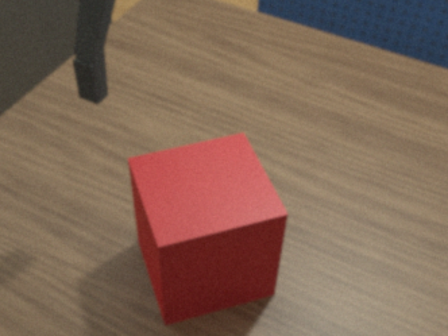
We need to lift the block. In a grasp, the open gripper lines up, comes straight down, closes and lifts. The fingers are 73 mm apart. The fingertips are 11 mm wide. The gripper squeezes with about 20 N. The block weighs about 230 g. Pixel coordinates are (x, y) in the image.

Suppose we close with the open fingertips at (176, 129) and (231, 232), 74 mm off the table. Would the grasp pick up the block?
No
